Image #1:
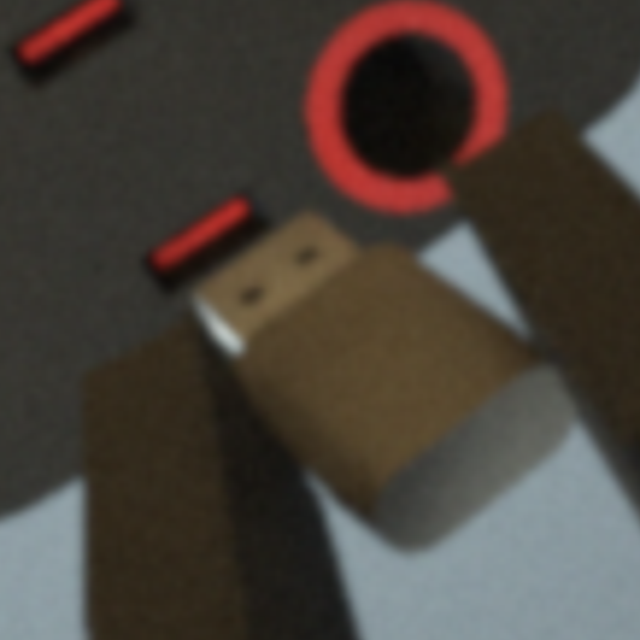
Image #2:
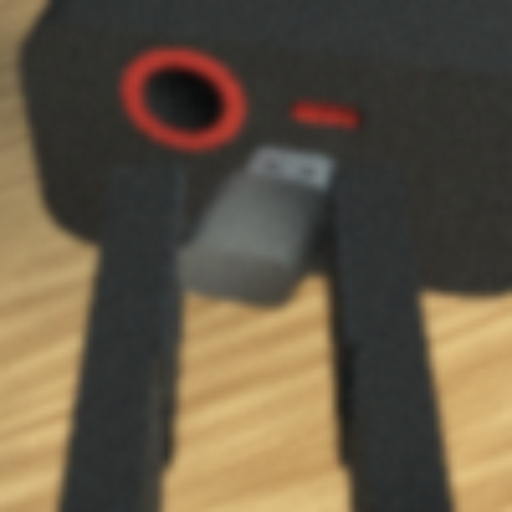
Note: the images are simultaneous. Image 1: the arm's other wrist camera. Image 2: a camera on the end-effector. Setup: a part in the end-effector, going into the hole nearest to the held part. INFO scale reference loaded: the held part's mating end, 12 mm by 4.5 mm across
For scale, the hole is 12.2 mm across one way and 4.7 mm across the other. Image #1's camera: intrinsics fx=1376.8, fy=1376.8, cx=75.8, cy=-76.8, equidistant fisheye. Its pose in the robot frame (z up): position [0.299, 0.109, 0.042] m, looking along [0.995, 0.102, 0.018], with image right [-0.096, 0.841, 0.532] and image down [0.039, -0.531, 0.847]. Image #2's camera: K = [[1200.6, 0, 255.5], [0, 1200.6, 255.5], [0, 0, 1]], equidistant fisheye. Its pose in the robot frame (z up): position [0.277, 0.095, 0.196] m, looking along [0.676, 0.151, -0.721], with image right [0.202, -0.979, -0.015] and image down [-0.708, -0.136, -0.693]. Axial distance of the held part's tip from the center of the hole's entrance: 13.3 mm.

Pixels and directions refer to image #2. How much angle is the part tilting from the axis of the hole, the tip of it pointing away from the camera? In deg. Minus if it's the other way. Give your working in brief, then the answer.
If it were straight, the part would be seen about 43° from end-on
It's seen about 29° from end-on
Its tail end leans 43 - 29 = 14° towards the camera, so its tip points away from the camera
Final answer: 14

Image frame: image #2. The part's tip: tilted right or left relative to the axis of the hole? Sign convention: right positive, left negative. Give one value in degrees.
7

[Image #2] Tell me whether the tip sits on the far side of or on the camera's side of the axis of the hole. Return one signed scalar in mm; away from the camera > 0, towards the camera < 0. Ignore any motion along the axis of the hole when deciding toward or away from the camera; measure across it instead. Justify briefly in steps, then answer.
Image #2: tip at (298, 166), hole at (324, 117)
Image #1: tip at (261, 269), hole at (207, 242)
Let g be the gap along the axis, d the offset away from image #2's camera, and s the offset to the right in image #2
s ≈ -1.9 mm
In image #2 it looks 8.1 mm out along the axis: 0.65 g + 0.76 d + 0.01 s = 8.1
In image #1 it looks 4.8 mm out along the axis: 0.27 g - 0.89 d - 0.37 s = 4.8
Solving: g = 13.2 mm, d = -0.6 mm
Final answer: -0.6

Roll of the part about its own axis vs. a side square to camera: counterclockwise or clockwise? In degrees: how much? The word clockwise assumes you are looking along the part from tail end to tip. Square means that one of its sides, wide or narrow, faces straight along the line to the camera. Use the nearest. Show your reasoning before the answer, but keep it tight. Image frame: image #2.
Across its tip, its midline runs from (259, 159) to (337, 173)
Square to the camera, that would run from (263, 146) to (333, 186)
So it's rolled about 23° counterclockwise
Final answer: counterclockwise, 23 degrees
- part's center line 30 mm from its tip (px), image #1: (452, 437)
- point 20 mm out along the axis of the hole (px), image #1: (256, 290)
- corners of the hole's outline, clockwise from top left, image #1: (138, 258), (250, 185), (276, 226), (165, 299)
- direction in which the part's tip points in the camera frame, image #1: [-0.30, -0.15, 0.94]
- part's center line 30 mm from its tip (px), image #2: (241, 264)
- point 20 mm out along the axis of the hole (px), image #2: (301, 203)
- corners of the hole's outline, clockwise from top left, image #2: (285, 100), (363, 110), (361, 133), (285, 123)
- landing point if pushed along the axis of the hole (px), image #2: (313, 111)
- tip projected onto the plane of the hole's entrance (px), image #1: (229, 240)

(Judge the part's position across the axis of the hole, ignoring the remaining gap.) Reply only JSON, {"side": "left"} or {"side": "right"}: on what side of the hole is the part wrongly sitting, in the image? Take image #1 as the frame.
{"side": "right"}

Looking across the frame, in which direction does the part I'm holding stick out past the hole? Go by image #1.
To the right.
